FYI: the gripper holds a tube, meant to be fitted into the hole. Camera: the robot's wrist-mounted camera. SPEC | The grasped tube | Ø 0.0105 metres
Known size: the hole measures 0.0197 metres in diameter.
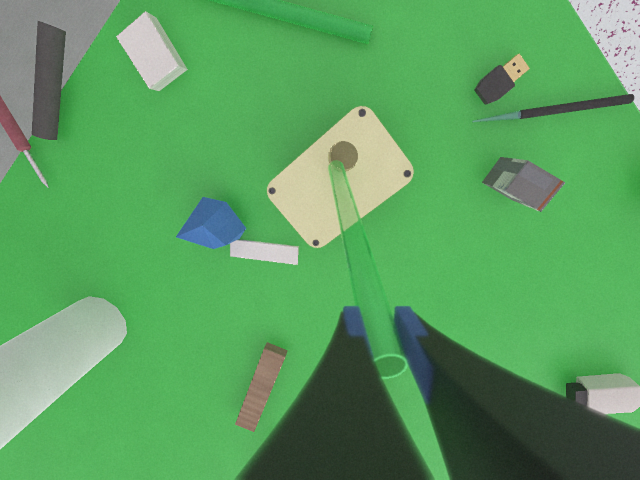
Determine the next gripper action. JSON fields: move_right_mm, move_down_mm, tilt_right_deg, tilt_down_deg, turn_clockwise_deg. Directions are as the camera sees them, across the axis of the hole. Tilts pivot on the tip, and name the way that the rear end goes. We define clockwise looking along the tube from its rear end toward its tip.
{"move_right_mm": 4.4, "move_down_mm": -7.1, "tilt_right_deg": -10, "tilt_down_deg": -15, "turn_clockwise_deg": 0}

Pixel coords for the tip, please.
[335, 168]

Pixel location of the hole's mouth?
[342, 156]

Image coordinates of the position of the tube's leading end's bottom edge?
[335, 175]

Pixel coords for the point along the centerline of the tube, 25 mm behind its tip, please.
[339, 183]

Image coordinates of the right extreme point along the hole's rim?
[358, 156]

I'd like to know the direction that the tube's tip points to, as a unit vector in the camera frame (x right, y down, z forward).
[-0.05, -0.55, 0.83]

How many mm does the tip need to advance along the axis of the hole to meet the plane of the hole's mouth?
Hard to tell when looking along the axis: probably 0 to 6 mm. A side view would help.

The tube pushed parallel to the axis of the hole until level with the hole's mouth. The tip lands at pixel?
[336, 167]
